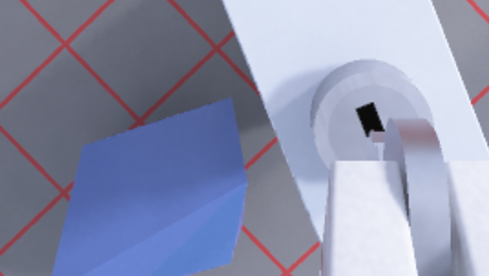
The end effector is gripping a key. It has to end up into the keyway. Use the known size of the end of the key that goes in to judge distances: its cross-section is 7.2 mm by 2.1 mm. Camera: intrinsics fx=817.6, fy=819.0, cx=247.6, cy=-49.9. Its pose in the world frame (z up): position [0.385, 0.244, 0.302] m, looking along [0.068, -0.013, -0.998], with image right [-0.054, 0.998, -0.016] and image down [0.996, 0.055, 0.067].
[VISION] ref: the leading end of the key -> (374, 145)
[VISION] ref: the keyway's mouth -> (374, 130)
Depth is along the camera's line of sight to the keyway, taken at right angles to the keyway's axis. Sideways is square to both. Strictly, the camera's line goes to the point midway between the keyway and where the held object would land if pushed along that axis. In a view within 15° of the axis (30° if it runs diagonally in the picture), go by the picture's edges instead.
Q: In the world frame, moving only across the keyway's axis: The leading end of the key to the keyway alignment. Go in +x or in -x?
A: +x

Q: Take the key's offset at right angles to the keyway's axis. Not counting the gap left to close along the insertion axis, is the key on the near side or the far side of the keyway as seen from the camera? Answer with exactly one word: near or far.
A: near

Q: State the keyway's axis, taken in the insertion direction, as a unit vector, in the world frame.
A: [0.00, 0.00, -1.00]

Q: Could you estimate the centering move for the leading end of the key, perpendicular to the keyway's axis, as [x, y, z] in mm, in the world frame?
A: [1.7, 1.8, 0.0]

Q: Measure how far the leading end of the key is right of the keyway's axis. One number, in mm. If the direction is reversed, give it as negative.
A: -0.8

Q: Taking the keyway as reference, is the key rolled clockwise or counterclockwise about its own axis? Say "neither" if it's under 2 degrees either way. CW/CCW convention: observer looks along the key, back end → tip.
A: clockwise

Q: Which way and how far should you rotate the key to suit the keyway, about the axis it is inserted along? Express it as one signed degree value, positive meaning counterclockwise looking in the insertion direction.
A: +22°

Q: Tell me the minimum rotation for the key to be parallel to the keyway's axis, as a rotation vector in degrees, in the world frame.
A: [-2, 4, 0]

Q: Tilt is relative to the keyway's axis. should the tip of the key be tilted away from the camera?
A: no

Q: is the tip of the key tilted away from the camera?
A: yes
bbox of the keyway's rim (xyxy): [355, 101, 393, 158]
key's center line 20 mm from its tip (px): (393, 190)
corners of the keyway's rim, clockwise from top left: (355, 108), (373, 101), (393, 151), (374, 158)
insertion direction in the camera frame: [0.02, -0.07, 1.00]
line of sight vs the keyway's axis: 18 degrees
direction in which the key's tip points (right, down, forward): [0.05, 0.00, 1.00]

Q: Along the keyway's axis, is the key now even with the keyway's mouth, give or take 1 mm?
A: no
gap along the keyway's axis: 12.7 mm
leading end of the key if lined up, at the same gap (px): (387, 158)
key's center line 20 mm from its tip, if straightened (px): (401, 203)
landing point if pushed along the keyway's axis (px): (362, 118)
